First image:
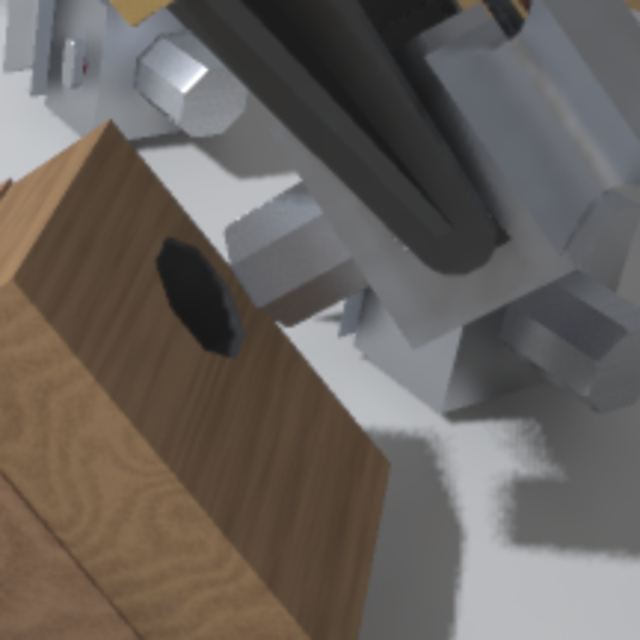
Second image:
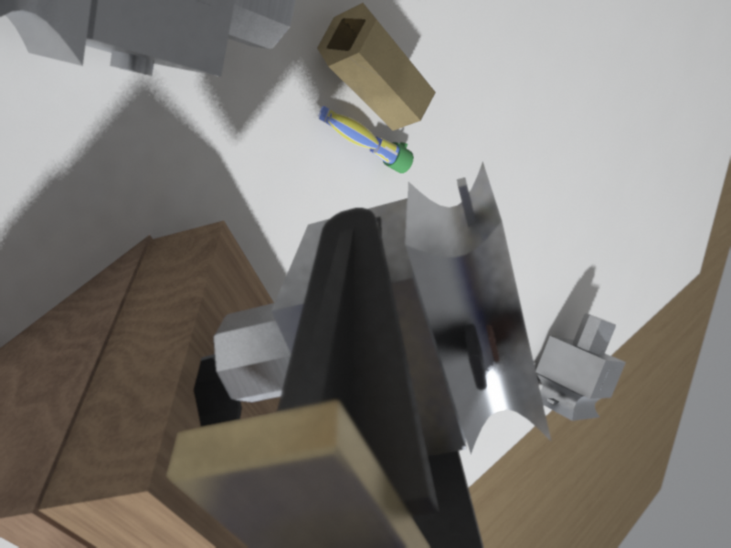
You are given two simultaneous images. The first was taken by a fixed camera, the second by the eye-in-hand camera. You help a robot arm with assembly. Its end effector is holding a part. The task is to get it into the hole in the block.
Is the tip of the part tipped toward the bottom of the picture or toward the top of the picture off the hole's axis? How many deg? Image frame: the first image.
0 degrees
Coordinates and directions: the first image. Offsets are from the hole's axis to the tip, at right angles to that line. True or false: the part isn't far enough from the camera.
False
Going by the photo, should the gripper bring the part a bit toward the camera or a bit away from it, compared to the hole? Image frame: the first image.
A bit toward the camera, 10 mm.
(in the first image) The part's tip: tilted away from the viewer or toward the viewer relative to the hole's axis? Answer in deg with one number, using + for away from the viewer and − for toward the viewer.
-1
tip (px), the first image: (261, 273)
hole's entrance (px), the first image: (200, 297)
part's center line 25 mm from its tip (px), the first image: (373, 210)
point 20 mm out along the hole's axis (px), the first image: (288, 248)
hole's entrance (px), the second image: (219, 399)
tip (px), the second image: (235, 359)
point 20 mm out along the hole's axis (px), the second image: (287, 386)
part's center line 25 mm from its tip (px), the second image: (323, 339)
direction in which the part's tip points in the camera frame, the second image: [-0.95, 0.23, 0.20]
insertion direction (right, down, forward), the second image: [-0.96, 0.22, 0.19]
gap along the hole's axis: 9 mm
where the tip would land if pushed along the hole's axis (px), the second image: (206, 365)
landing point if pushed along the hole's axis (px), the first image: (225, 293)
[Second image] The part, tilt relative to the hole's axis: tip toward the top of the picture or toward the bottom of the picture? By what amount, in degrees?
0 degrees
